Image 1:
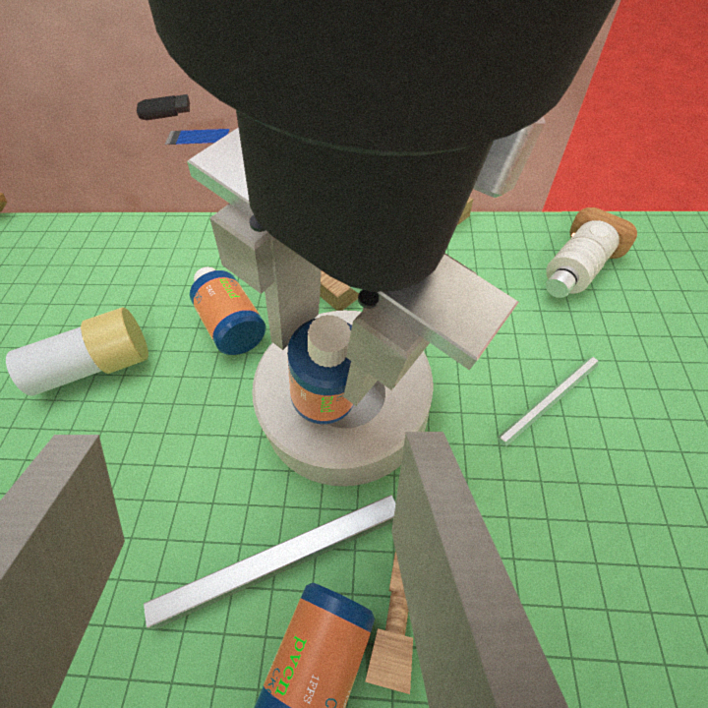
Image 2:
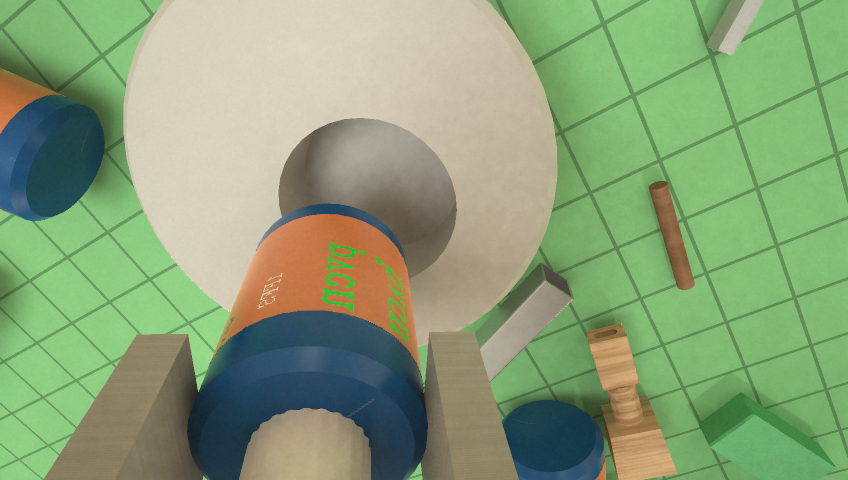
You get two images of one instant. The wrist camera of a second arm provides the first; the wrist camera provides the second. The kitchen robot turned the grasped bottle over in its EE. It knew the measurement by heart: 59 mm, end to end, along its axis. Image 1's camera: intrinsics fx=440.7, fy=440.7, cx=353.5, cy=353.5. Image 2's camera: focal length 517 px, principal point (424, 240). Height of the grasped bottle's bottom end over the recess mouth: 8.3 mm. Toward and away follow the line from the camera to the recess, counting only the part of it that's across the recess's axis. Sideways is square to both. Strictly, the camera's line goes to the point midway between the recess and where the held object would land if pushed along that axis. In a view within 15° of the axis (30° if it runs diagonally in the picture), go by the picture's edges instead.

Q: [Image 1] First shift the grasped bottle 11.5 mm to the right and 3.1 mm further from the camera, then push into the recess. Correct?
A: Not yet. Tilt the grasped bottle's rear end 7 deg to the left and 8 deg further from the camera, pivoting on its leading end. Then make that move, and guide it straight in.
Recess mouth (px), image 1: (347, 392)
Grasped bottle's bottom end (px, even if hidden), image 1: (323, 394)
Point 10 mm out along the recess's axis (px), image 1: (345, 382)
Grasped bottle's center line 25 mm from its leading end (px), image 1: (325, 372)
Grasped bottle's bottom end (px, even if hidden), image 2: (332, 268)
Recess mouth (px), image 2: (366, 208)
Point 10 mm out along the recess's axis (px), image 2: (356, 228)
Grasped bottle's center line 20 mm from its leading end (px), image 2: (325, 326)
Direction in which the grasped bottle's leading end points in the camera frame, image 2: [-0.10, -0.45, 0.89]
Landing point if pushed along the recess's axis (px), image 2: (341, 249)
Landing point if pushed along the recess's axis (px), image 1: (324, 402)
